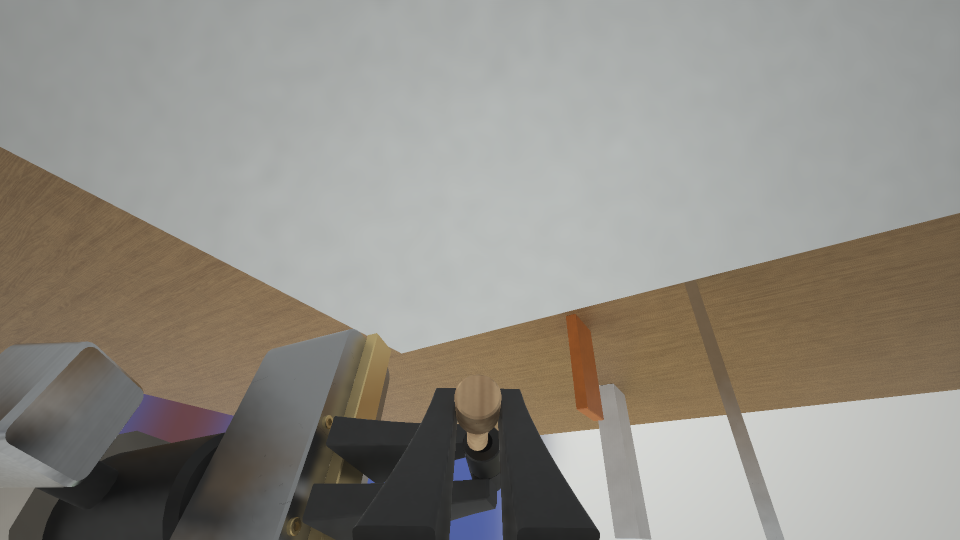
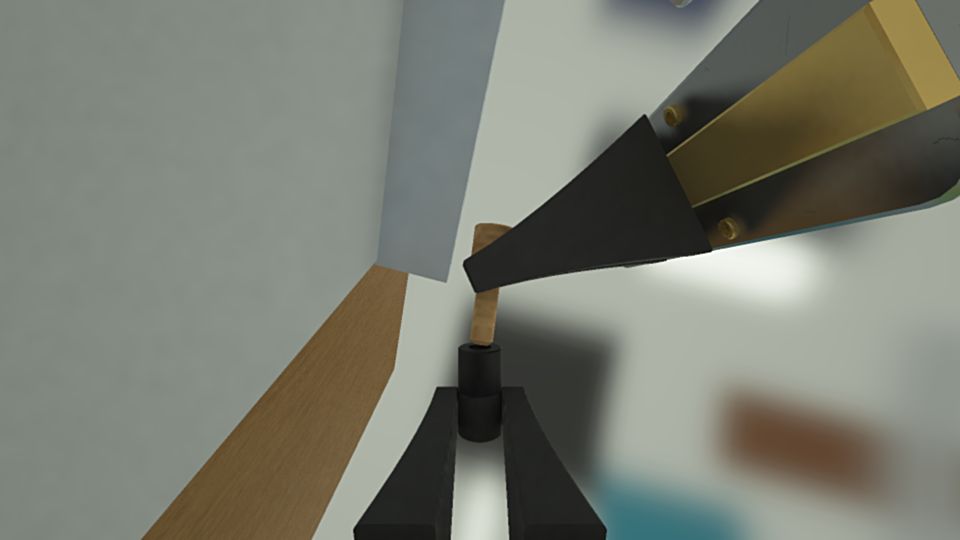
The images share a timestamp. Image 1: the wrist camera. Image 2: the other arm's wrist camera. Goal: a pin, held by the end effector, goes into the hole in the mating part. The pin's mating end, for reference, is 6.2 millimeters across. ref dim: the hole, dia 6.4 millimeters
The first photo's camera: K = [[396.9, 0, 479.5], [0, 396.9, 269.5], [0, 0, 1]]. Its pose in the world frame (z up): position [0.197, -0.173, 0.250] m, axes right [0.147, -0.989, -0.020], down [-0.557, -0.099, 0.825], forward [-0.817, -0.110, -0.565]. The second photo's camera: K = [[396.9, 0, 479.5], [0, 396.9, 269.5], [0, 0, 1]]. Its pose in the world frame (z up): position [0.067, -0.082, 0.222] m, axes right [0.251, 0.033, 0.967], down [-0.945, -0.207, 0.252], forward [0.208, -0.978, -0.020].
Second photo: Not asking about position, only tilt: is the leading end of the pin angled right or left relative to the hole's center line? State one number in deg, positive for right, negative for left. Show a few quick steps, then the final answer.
Leading end at [480, 343]
30 mm back along its center line: [494, 234]
If it were straight, that would be at [480, 231]
The difference has a component of 14.1 px right
At about 3.71 px/mm, that's 14.1 / 3.71 = 3.8 mm
Its tail end leans asin(3.8 / 30) = 7° that way, so its leading end points left
Answer: -7
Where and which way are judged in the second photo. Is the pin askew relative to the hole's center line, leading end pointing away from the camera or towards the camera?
Towards
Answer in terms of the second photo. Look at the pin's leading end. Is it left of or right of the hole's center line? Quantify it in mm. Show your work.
Leading end at [480, 343], hole at [479, 346]
Gap along the axis ≈ 1.1 mm
Pushed straight in, it lands at [480, 347]
Its miss has a component of 0.9 px right
Scale that way ≈ 3.7 px/mm
Offset = 0.9 / 3.7 = 0.2 mm
Answer: 0.2 mm right
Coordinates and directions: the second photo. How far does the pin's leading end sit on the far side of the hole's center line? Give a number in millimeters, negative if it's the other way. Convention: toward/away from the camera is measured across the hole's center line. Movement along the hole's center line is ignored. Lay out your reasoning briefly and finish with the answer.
The second photo: leading end at [480, 343], hole at [479, 346]
The first photo: leading end at [477, 441], hole at [482, 441]
Let g be the gap along the axis, d the offset away from the second photo's camera, and s the offset to the right in the second photo
s ≈ 0.2 mm
In the second photo it looks 0.7 mm out along the axis: 0.97 g + 0.24 d = 0.7
In the first photo it looks -1.3 mm across the axis (right is positive): 0.97 d - 0.22 s = -1.3
Solving: g = 1.0 mm, d = -1.3 mm
Answer: -1.3
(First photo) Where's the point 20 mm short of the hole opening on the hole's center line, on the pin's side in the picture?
[474, 407]
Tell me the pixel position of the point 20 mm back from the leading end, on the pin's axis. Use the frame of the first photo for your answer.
[477, 414]
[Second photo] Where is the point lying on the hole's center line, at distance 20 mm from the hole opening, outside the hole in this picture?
[479, 273]
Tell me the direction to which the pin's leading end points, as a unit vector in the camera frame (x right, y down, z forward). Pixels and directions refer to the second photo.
[-0.13, 0.99, -0.07]
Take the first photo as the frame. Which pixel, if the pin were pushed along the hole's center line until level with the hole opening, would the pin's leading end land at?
[477, 442]
